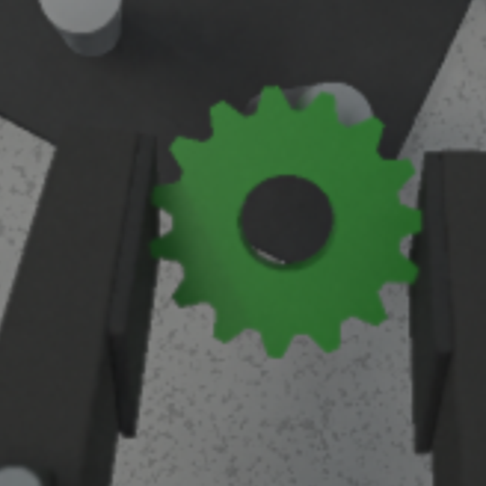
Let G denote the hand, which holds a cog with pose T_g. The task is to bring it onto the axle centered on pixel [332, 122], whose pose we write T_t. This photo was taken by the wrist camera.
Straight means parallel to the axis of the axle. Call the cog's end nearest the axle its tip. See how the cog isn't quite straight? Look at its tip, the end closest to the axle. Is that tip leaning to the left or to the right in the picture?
Right
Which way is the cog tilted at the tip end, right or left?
Right
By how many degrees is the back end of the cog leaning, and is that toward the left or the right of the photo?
7.2°, toward the left.
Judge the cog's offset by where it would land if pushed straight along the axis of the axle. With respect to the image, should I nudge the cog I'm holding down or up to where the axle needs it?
up
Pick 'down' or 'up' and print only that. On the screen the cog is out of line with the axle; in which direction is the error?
down
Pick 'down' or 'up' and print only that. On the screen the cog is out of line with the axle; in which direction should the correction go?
up
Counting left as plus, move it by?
-5.8 mm
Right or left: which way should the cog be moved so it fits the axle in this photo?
right
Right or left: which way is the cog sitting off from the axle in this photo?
left
